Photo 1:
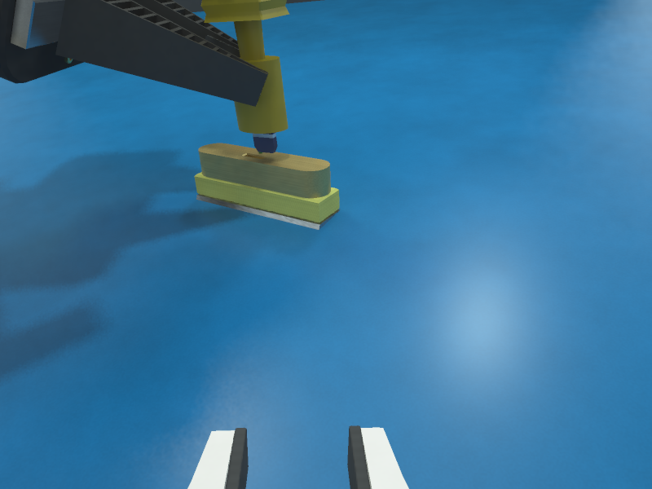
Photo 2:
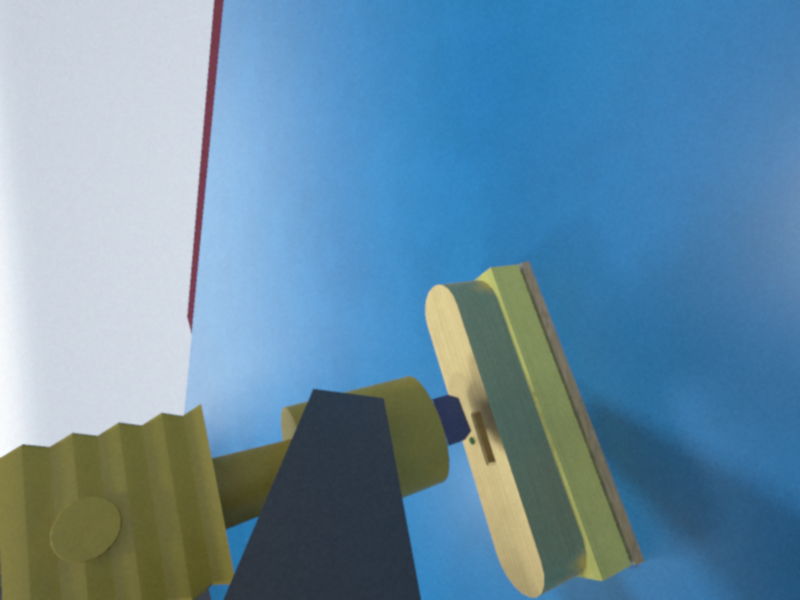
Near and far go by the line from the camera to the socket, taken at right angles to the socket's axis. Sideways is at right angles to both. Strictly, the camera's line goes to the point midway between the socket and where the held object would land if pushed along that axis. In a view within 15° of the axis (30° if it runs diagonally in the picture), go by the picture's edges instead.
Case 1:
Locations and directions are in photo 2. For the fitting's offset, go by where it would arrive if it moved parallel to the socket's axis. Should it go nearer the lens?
Yes
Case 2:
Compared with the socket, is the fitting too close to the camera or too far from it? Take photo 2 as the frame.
Too far
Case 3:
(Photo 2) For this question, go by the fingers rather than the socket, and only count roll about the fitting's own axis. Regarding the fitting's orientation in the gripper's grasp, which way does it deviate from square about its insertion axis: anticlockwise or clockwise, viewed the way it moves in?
Clockwise
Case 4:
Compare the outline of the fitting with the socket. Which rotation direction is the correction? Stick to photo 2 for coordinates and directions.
Clockwise
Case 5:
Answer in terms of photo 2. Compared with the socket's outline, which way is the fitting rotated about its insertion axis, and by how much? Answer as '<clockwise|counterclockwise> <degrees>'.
counterclockwise 4.3
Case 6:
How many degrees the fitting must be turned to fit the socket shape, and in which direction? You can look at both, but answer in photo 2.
4.3° clockwise
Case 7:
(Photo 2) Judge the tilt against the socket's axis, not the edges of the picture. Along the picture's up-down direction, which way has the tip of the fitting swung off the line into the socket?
Upward
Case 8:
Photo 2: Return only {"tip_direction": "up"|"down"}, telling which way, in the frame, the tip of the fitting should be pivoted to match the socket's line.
{"tip_direction": "down"}
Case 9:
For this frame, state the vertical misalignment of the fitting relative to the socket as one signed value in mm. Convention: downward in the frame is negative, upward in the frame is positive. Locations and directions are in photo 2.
+7 mm
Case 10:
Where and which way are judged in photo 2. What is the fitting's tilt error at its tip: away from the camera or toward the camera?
The tip is off by 1.9° away from the camera.
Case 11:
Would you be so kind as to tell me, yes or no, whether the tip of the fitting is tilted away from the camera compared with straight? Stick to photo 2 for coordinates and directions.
Yes
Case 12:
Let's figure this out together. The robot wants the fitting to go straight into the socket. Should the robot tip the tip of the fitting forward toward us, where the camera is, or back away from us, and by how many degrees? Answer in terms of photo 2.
Forward toward us, 1.9 degrees.
